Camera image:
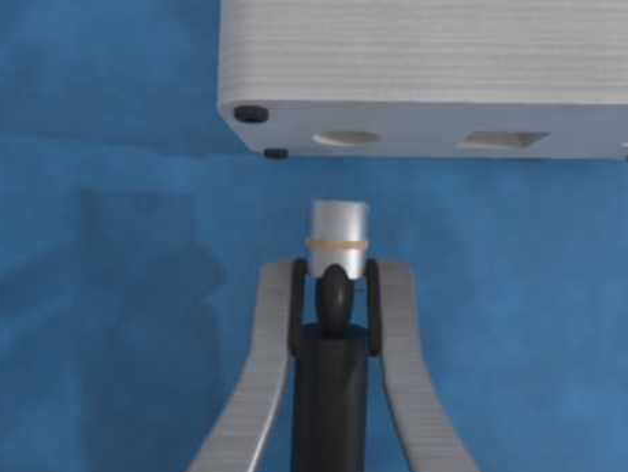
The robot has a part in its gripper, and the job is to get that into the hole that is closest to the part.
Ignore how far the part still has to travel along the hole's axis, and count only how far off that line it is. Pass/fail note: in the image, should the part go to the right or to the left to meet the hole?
To the right

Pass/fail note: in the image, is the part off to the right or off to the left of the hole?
Off to the left

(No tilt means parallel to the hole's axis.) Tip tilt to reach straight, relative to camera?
5° away from the camera.

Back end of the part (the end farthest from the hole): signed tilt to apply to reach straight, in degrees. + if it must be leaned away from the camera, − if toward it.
-5°

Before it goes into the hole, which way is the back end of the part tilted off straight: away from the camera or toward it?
The back end is tilted 5° away from the camera.

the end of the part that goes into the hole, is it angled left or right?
right

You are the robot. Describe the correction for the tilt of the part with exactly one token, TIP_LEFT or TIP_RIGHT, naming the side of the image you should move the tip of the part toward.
TIP_LEFT

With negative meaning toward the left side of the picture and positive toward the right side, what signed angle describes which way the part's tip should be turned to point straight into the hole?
-2°
